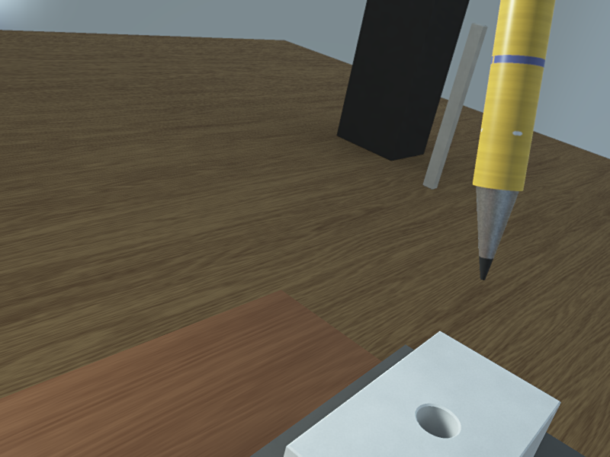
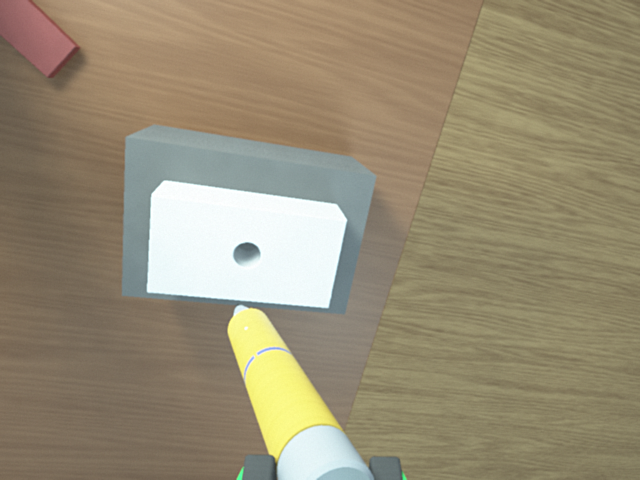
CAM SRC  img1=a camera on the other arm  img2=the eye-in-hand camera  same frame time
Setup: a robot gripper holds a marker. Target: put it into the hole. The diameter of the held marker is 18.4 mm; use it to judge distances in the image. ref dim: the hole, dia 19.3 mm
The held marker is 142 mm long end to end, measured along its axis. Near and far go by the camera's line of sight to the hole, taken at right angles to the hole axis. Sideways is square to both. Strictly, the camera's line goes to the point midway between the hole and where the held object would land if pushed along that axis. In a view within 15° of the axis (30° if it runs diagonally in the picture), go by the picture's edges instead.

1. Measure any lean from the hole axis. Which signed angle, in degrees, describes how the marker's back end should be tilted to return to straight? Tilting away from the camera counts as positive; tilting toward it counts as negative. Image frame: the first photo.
-12.2°
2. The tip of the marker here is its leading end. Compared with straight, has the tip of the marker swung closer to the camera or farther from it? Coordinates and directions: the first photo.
closer
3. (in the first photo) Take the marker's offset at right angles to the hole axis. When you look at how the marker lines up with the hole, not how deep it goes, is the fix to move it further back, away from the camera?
Yes
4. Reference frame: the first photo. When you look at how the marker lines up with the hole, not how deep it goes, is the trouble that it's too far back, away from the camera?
No
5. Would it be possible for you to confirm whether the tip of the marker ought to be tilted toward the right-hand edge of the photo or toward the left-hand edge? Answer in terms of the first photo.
It ought to be tilted toward the left-hand edge.
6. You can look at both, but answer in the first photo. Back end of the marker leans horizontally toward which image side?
Left
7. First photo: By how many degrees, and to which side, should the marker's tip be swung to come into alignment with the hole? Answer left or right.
11.1 degrees, left
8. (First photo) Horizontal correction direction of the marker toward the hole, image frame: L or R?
R
